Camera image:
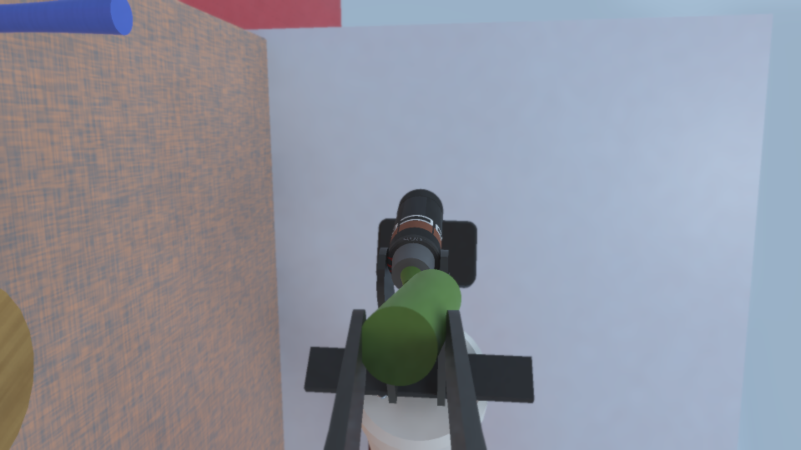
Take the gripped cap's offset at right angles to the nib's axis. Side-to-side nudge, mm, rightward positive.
-7.4 mm
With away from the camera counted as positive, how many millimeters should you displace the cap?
1.3 mm
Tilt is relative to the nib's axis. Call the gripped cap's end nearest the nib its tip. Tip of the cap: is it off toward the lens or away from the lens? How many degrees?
Away from the lens, 17°
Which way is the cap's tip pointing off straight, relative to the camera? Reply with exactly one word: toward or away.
away
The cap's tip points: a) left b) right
b
